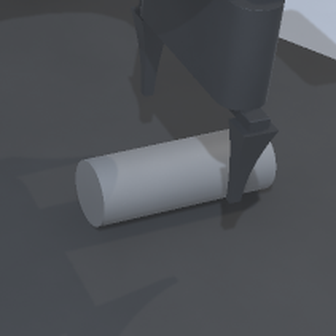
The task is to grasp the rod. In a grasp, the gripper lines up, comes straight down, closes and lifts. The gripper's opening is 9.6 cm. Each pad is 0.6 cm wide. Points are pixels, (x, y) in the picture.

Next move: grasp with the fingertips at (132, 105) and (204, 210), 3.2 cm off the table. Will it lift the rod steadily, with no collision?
No.
